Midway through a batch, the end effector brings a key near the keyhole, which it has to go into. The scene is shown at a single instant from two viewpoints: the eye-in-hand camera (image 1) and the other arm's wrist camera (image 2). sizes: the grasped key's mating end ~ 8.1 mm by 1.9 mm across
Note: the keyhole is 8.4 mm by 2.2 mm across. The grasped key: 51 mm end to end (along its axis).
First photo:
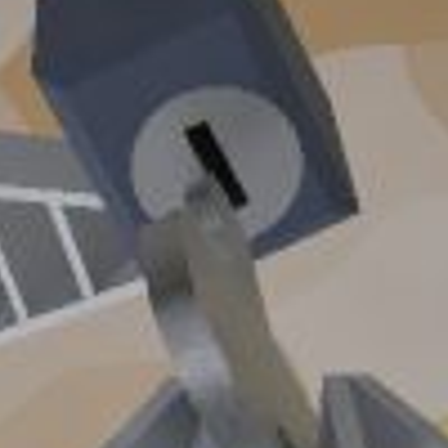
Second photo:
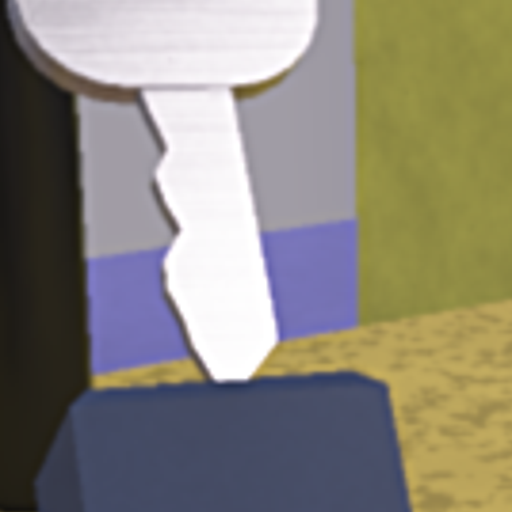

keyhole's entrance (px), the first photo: (216, 167)
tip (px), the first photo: (209, 190)
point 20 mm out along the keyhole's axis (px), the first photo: (230, 268)
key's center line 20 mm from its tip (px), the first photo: (232, 291)
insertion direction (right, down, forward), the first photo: [-0.02, -0.40, 0.92]
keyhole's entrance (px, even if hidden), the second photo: (220, 413)
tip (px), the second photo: (228, 382)
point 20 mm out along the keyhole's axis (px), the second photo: (182, 179)
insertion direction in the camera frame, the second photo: [0.13, 0.95, -0.29]
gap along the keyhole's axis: 0.21 cm
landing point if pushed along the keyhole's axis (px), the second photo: (232, 408)
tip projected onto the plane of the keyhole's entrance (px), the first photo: (208, 180)
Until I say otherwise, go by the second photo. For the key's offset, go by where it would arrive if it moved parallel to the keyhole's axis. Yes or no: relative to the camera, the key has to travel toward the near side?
No
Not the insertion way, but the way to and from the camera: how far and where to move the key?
0.9 mm farther from the camera
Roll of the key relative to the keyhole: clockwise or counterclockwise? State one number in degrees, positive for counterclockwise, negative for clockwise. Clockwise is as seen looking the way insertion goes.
3
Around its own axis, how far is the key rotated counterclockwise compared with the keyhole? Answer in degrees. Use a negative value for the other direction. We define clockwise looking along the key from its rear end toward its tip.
3
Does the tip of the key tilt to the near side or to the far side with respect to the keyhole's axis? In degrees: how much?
near side, 2 degrees
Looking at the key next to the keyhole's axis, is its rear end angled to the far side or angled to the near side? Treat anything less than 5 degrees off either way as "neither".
neither
